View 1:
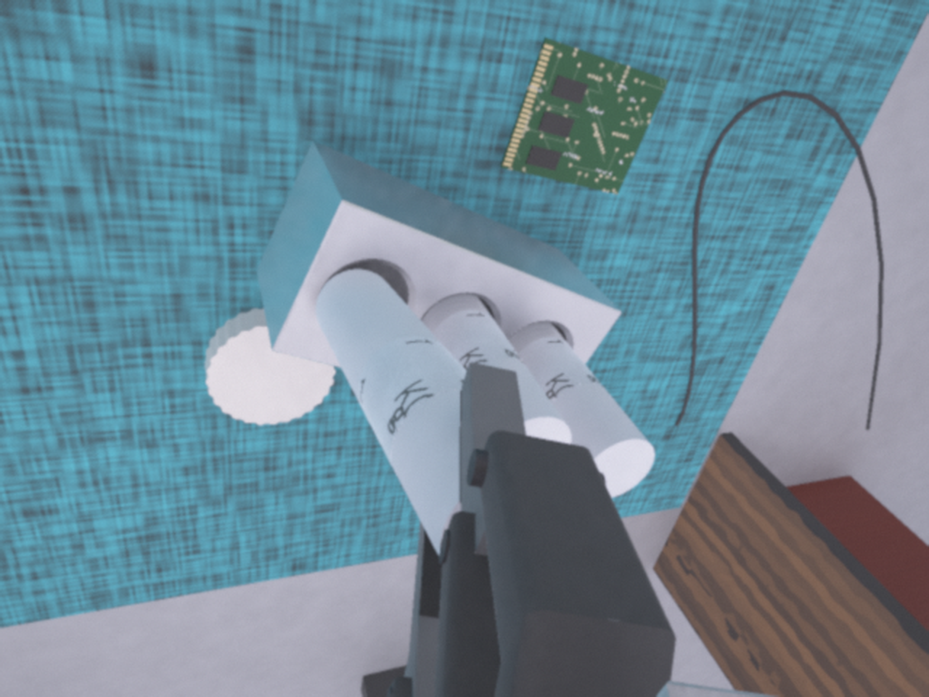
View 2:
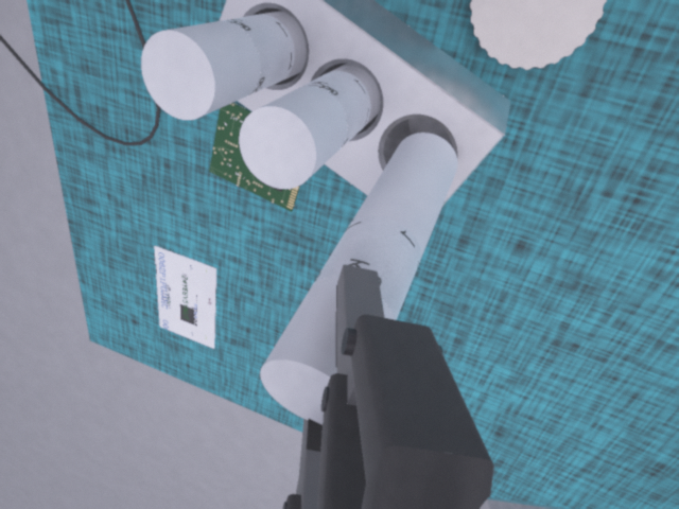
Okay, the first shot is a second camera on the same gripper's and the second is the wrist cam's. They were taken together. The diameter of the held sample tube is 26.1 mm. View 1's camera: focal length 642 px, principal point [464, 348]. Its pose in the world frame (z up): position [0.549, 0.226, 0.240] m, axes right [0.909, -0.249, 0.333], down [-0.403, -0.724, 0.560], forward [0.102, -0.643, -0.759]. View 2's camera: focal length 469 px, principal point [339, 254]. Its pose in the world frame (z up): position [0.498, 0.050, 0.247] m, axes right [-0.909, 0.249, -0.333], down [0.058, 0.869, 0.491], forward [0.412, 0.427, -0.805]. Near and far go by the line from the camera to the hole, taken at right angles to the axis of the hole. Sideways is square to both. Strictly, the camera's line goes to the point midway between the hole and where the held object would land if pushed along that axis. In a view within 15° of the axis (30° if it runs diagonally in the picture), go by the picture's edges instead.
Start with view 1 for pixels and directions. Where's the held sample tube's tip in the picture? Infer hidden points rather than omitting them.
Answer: [355, 306]
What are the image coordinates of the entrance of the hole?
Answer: [367, 303]
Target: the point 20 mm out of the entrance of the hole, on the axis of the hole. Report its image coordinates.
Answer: [381, 336]
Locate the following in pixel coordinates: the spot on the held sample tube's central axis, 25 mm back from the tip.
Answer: [374, 335]
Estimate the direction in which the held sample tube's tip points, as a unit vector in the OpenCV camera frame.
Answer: [-0.38, -0.39, 0.84]
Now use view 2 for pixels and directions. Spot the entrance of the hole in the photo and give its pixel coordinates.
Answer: [416, 154]
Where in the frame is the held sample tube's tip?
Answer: [426, 160]
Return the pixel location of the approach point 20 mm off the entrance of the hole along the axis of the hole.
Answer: [406, 171]
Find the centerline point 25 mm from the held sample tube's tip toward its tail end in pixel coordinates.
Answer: [409, 193]
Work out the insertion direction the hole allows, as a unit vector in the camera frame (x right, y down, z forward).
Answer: [0.33, -0.49, 0.80]
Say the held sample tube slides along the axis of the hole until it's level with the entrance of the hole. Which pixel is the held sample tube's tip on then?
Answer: [427, 158]
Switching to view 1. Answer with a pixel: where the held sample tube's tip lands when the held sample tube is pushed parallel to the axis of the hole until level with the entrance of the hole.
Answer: [353, 303]
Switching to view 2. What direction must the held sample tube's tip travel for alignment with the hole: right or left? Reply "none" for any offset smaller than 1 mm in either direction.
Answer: left
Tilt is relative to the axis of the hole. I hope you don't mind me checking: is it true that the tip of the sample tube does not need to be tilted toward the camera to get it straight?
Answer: Yes
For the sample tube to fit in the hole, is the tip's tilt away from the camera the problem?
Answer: No
